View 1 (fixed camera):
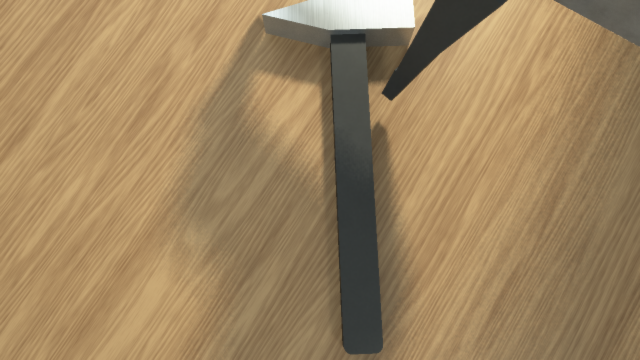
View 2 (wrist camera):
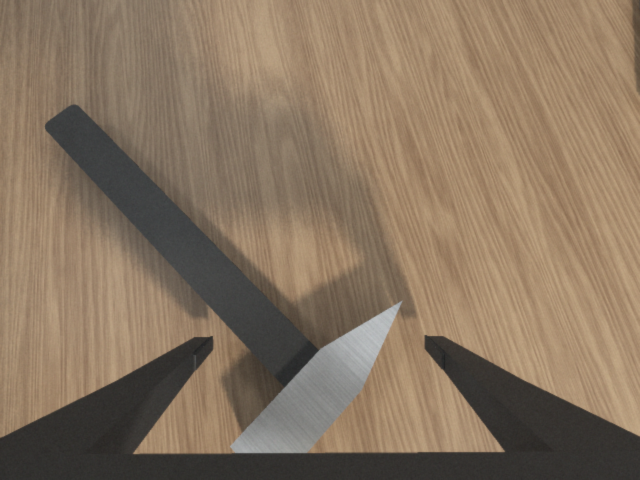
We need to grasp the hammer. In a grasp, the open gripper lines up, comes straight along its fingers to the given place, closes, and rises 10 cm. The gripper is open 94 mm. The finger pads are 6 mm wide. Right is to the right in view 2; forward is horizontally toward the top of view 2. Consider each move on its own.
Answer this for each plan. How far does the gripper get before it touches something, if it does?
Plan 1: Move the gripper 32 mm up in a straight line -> All the way
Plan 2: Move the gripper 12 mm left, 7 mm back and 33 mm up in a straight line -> All the way
